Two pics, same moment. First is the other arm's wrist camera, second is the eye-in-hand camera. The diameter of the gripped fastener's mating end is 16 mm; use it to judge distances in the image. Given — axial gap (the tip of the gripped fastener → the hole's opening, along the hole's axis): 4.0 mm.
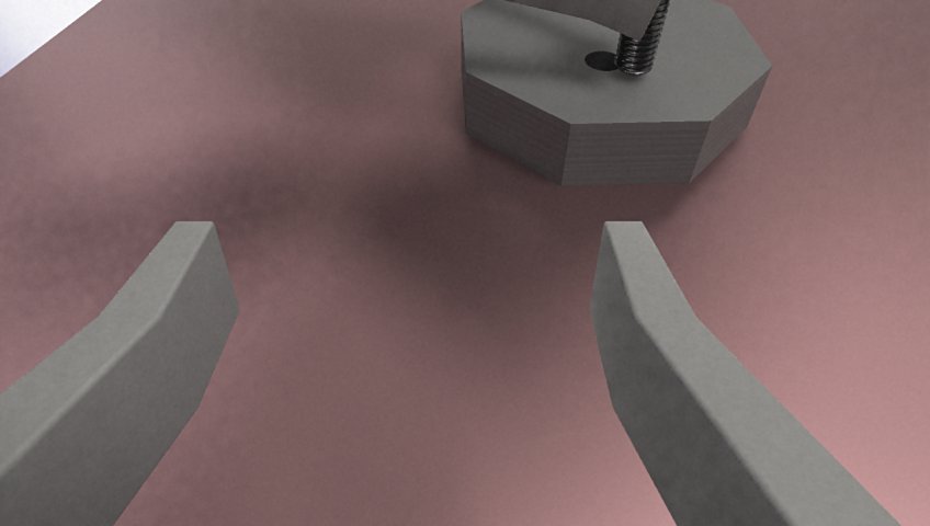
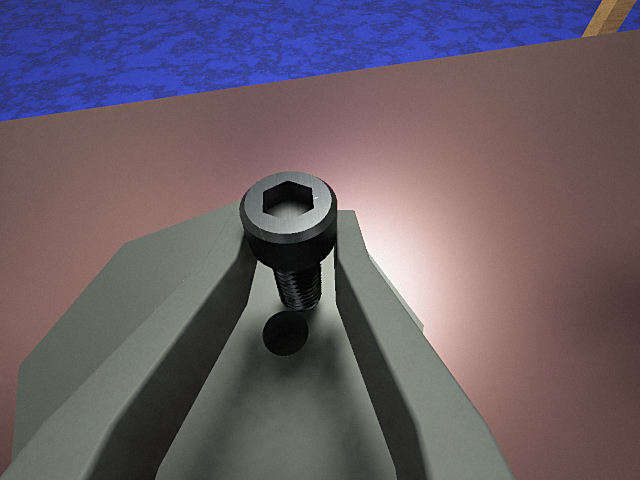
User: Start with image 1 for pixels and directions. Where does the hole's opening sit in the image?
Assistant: [603, 60]

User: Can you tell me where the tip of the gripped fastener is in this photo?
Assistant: [633, 65]

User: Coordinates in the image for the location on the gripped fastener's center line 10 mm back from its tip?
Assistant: [638, 42]

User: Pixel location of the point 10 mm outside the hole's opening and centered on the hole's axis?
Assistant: [608, 38]

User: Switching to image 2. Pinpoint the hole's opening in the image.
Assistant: [285, 332]

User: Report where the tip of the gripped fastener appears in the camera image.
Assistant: [300, 293]

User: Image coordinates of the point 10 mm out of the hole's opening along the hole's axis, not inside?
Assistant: [281, 321]

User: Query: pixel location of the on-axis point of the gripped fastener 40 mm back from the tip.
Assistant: [291, 223]

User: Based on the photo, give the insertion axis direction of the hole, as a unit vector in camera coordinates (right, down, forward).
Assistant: [0.03, 0.62, 0.79]

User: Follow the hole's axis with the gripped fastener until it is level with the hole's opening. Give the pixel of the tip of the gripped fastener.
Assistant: [301, 297]

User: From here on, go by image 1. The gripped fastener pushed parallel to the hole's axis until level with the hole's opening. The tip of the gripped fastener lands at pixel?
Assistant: [631, 74]

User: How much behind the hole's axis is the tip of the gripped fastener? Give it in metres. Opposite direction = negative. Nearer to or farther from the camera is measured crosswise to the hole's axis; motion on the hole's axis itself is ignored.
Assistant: -0.0074

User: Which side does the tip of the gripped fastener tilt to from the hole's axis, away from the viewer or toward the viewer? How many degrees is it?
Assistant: away, 1°

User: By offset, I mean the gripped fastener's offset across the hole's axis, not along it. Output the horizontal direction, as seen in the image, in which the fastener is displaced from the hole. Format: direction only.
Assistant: right

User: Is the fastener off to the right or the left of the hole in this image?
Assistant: The right

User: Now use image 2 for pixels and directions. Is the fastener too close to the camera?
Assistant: No.

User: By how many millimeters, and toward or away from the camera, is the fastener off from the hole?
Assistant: 11.3 mm away from the camera.

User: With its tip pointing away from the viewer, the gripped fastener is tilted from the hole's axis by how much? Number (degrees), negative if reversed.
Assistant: 0
